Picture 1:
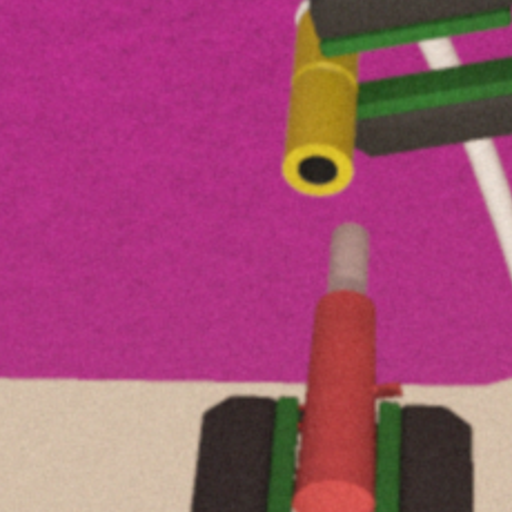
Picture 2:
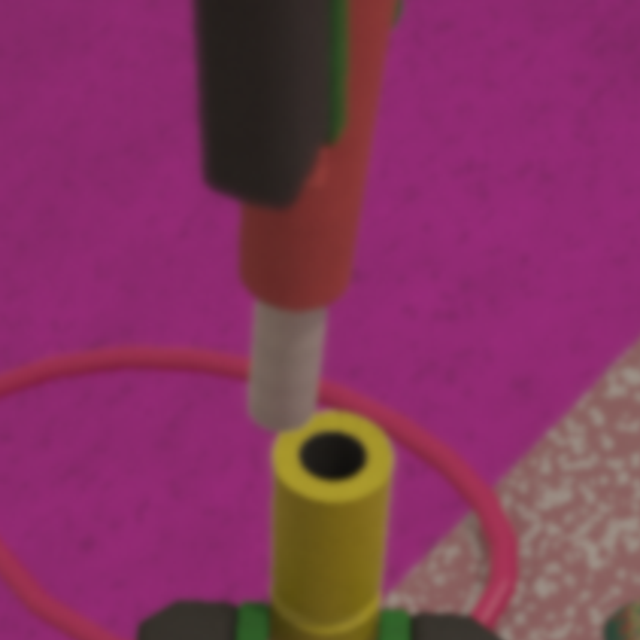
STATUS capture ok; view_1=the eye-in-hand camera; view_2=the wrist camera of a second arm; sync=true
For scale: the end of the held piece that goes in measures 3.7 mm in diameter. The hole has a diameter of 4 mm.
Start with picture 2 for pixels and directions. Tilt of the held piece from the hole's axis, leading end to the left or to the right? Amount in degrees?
Left, 3°
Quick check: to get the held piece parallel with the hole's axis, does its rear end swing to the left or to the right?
Left
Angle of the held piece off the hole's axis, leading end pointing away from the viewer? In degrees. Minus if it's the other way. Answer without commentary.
1
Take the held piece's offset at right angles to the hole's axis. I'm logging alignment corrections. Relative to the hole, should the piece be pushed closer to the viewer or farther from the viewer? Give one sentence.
It should be pushed farther from the viewer.
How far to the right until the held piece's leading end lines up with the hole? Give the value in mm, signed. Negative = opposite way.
3.1
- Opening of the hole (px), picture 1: (317, 170)
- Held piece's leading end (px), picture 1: (350, 236)
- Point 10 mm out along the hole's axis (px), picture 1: (312, 241)
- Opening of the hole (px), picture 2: (333, 455)
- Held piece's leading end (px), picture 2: (281, 408)
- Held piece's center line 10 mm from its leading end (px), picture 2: (293, 276)
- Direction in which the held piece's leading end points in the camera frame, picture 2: [-0.12, 0.63, 0.77]
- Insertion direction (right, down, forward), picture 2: [-0.07, 0.64, 0.76]
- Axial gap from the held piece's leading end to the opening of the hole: 6.9 mm
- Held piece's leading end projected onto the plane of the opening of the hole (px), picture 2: (279, 491)
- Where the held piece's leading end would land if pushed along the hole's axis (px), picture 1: (353, 187)
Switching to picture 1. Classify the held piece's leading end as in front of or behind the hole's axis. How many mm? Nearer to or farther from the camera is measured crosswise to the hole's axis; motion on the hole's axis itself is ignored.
Behind, 2.0 mm
